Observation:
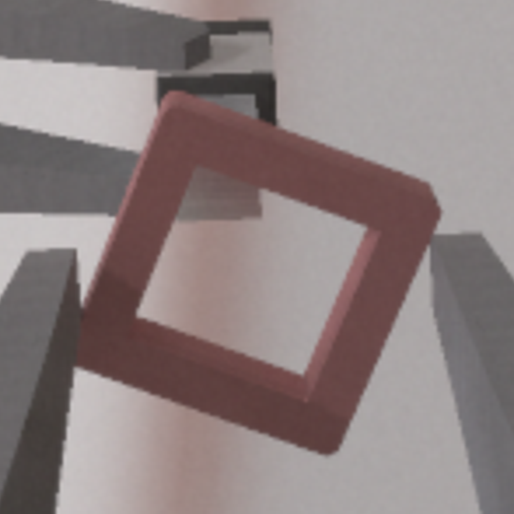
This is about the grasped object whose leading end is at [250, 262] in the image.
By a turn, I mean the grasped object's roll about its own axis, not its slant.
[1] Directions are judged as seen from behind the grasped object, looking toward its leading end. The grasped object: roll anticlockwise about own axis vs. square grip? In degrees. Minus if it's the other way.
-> -24.0
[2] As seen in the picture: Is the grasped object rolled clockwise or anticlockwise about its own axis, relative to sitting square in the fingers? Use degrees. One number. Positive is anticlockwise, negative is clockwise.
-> -24.0
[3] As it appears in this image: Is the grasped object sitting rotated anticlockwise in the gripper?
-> No
